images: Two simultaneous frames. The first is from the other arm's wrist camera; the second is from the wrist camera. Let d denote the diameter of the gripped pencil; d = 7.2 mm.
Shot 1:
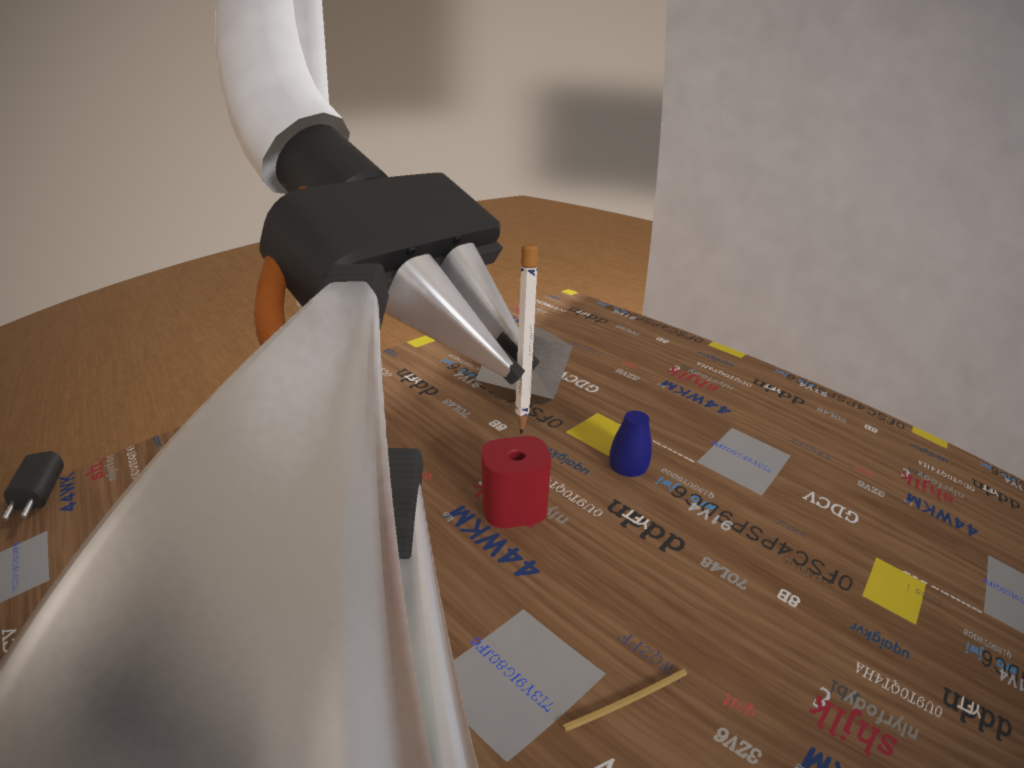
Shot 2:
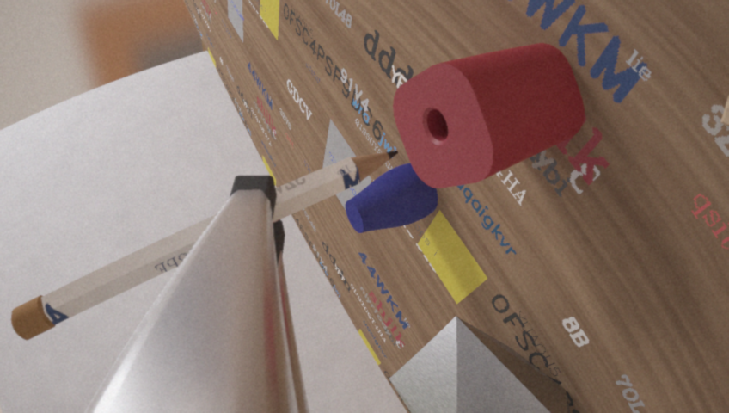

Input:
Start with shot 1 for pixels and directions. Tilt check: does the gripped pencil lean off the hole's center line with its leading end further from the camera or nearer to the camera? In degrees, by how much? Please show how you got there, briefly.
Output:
If it were straight, the gripped pencil would be seen about 55° from end-on
It's seen about 57° from end-on
Its tail end leans 57 - 55 = 2° further from the camera, so its leading end points nearer to the camera
Final answer: 2° nearer
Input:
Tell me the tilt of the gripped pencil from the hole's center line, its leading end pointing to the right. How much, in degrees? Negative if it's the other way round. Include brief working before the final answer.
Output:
Leading end at (521, 433)
50 mm back along its center line: (525, 341)
If it were straight, that would be at (524, 343)
The difference has a component of 1.4 px to the right
At about 2.19 px/mm, that's 1.4 / 2.19 = 0.6 mm
Its tail end leans asin(0.6 / 50) = 1° that way, so its leading end points to the left
Final answer: -1
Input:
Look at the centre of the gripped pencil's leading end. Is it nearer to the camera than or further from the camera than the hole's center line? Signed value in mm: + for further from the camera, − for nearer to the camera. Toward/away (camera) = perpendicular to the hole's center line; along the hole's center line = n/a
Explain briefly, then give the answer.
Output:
Shot 1: leading end at (521, 433), hole at (517, 454)
Shot 2: leading end at (397, 151), hole at (434, 126)
Let g be the gap along the axis, d the offset away from shot 1's camera, and s the offset to the right in shot 1
s ≈ 1.8 mm
In shot 1 it looks 10.7 mm out along the axis: 0.79 g + 0.61 d = 10.7
In shot 2 it looks 2.8 mm across the axis (down is positive): 0.97 d - 0.24 s = 2.8
Solving: g = 11.0 mm, d = 3.3 mm
Final answer: 3.3
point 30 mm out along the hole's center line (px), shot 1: (518, 404)
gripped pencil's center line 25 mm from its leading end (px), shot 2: (302, 192)
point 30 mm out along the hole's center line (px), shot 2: (325, 165)
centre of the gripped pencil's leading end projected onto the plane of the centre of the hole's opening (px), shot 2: (432, 138)
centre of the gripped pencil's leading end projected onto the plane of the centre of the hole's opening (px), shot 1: (520, 450)
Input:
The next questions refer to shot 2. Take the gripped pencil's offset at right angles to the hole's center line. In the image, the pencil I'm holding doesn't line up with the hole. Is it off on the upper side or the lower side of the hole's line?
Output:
lower
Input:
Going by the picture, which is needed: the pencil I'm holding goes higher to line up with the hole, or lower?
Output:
higher
